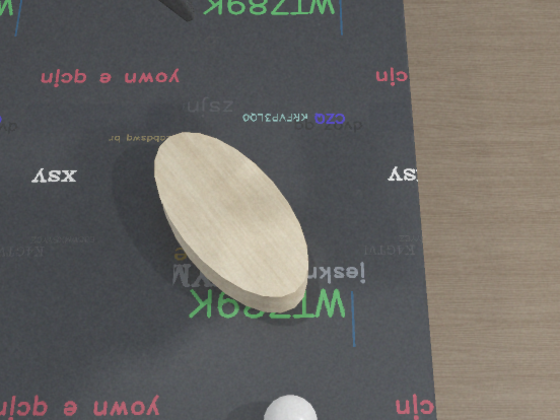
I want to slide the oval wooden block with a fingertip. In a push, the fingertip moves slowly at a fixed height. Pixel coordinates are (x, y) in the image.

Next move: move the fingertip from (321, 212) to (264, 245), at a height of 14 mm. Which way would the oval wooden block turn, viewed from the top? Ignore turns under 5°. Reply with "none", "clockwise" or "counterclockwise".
clockwise
